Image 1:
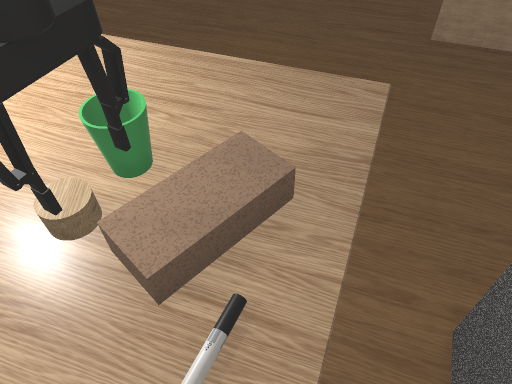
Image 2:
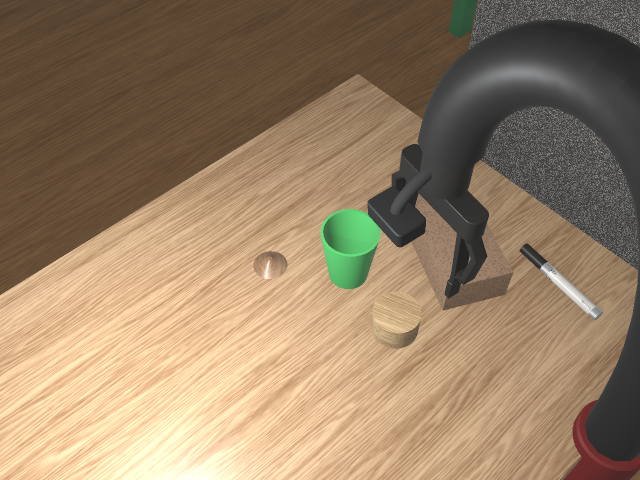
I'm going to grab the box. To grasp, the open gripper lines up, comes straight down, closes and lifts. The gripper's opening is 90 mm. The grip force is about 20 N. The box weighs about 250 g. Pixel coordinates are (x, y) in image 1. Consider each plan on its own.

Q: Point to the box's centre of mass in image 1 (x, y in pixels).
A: (204, 209)

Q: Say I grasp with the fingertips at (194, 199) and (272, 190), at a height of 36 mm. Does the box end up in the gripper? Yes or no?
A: No

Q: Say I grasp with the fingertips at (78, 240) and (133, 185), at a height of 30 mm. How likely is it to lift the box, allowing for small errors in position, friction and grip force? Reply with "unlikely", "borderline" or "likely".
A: unlikely
